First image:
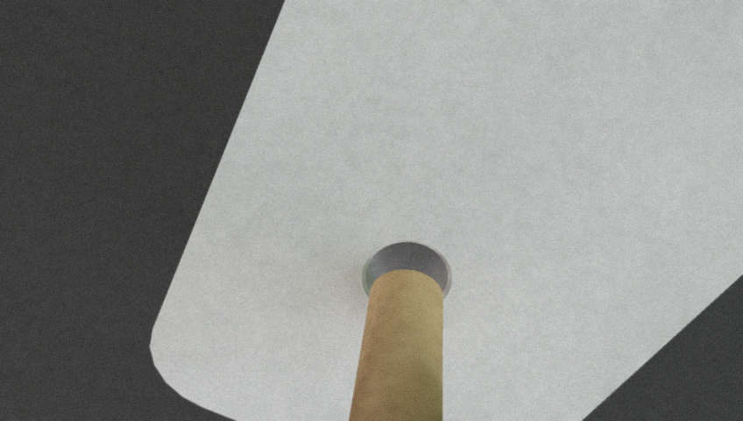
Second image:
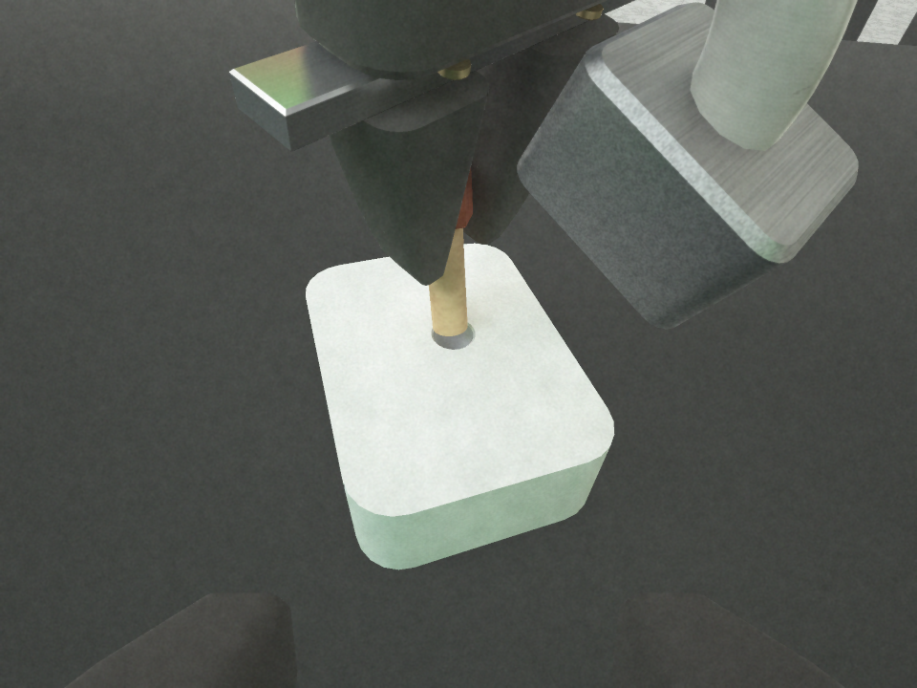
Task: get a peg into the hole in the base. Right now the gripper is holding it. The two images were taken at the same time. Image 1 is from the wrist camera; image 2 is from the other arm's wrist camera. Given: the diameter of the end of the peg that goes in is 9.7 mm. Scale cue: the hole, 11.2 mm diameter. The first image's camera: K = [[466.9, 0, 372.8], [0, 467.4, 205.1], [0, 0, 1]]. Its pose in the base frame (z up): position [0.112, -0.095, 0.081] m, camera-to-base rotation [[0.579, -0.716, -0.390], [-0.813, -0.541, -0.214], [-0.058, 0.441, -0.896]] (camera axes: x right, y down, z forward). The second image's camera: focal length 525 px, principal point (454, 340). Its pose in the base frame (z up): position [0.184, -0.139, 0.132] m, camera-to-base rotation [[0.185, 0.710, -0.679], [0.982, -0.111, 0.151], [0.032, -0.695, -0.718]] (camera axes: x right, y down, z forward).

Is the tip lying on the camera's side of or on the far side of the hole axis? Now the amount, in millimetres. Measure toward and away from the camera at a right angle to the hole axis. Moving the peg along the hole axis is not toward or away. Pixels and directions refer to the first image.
far side, 1.3 mm
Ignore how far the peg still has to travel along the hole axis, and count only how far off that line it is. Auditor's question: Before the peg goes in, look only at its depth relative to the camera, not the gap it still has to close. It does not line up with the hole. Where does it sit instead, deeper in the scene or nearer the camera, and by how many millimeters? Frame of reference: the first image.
Deeper in the scene, 1.3 mm
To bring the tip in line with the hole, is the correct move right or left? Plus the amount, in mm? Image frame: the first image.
0.0 mm
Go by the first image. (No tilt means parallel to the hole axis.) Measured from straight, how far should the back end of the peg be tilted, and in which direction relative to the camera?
10°, toward the camera
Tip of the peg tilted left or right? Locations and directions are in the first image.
Right
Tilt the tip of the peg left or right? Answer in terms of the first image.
Left
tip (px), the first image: (406, 296)
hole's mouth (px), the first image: (406, 279)
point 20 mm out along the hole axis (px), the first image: (407, 398)
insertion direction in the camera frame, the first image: [0.06, -0.44, 0.90]
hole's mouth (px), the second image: (453, 333)
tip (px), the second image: (450, 326)
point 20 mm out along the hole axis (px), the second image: (455, 277)
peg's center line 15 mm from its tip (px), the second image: (446, 278)
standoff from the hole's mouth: 2.0 mm
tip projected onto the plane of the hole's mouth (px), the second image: (450, 331)
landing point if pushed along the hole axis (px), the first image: (406, 287)
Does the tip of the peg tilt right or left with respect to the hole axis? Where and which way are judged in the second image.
right
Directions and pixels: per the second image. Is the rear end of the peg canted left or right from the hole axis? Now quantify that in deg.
left, 5 deg
